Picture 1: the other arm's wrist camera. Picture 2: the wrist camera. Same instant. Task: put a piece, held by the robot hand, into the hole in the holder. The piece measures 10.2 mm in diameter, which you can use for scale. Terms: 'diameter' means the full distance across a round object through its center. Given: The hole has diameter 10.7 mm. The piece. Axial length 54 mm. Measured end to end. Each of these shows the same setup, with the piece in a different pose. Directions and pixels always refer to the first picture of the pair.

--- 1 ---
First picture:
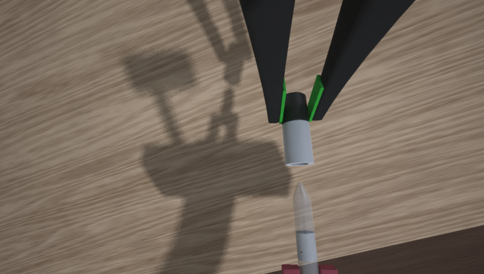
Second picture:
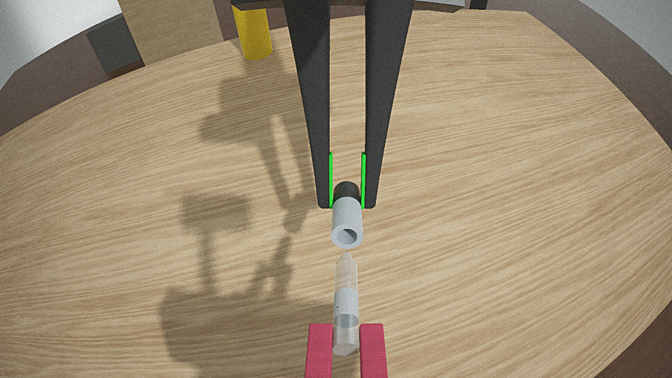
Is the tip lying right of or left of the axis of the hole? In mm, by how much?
left, 0.8 mm
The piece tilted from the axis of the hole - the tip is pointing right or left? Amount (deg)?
0°
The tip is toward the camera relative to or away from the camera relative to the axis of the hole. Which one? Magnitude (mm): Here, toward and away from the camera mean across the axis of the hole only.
away, 1.5 mm
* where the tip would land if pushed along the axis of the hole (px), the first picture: (298,164)

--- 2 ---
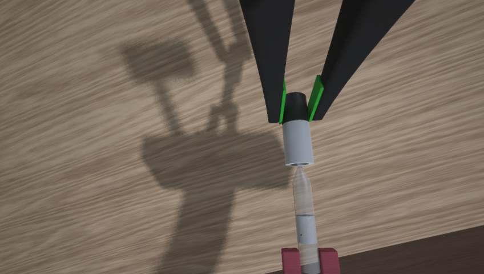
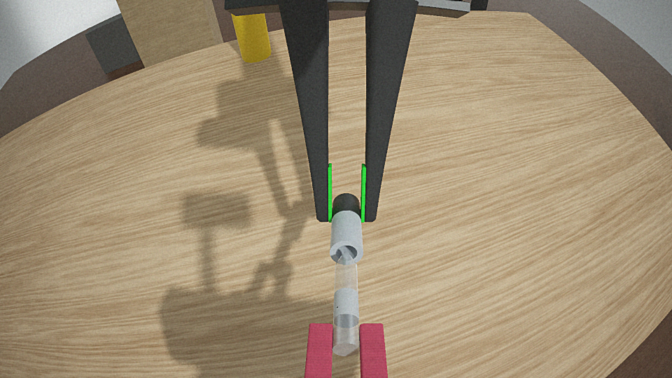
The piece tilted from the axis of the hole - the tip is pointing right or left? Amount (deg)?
0°
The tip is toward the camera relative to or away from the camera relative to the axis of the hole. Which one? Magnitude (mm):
toward, 1.6 mm
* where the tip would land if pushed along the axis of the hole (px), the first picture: (299,164)
